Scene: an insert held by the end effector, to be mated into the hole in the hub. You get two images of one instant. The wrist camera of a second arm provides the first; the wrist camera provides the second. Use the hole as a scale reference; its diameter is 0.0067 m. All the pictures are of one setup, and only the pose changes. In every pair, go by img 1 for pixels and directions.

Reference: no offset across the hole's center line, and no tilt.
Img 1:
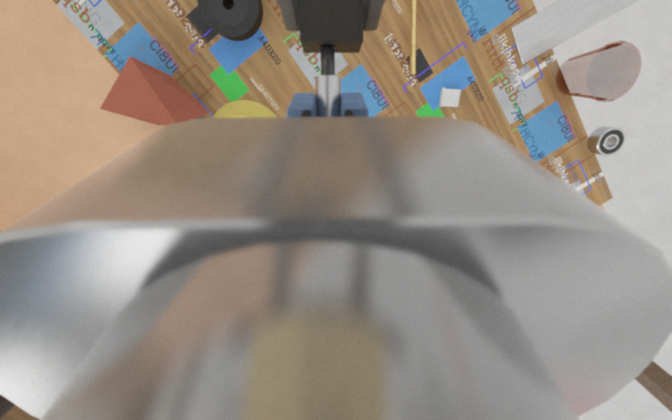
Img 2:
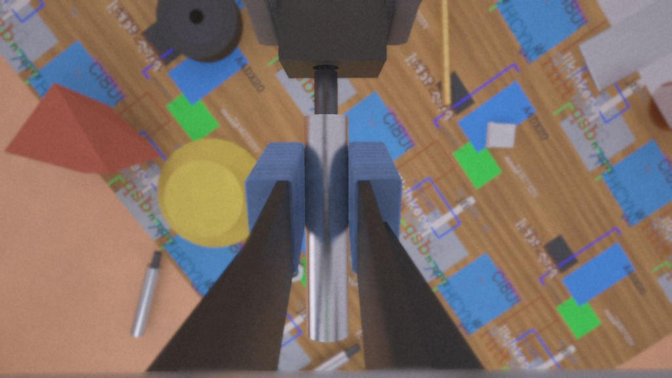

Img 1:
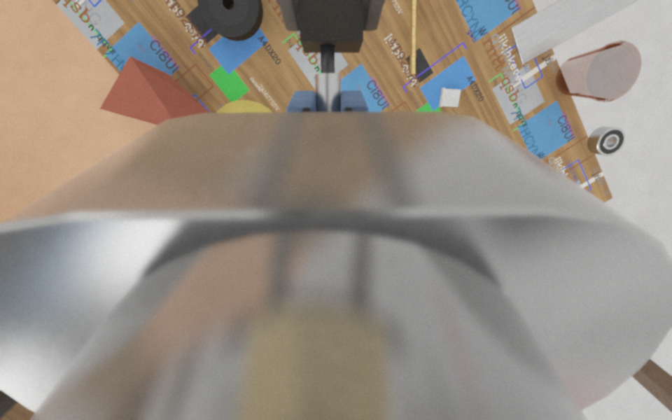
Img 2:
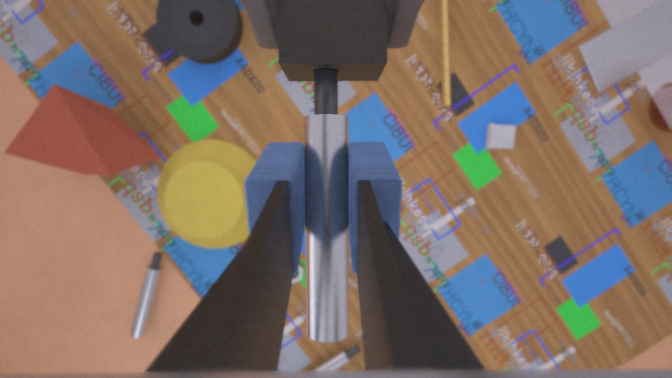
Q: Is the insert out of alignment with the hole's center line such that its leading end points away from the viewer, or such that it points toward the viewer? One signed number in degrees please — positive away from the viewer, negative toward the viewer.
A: 0
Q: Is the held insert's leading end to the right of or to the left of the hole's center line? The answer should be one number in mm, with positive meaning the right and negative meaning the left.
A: 0.0
